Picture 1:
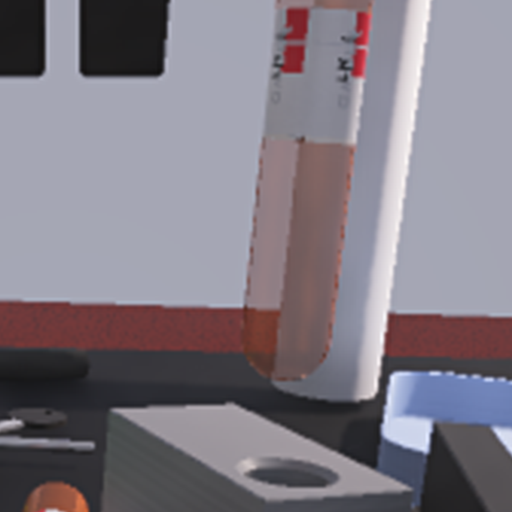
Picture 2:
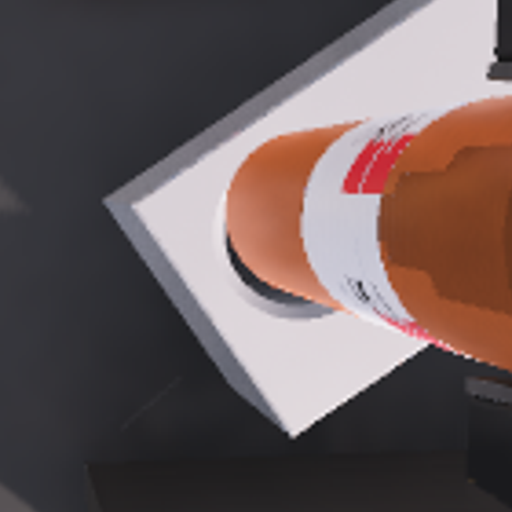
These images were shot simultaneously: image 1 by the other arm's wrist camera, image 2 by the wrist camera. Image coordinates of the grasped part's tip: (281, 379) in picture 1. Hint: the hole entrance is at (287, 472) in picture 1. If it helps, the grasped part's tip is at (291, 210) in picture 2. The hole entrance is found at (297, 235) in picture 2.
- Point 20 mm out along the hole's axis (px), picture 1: (297, 391)
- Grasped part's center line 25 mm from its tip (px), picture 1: (293, 271)
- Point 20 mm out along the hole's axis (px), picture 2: (329, 240)
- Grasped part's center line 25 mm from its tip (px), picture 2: (336, 214)
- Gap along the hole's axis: 24 mm
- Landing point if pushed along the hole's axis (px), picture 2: (257, 208)
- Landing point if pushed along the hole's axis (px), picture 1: (270, 476)
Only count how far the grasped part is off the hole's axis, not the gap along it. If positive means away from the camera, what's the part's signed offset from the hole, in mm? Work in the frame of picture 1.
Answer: -6 mm
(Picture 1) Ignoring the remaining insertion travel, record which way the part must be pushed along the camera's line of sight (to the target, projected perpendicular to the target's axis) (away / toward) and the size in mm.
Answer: Away, 6 mm
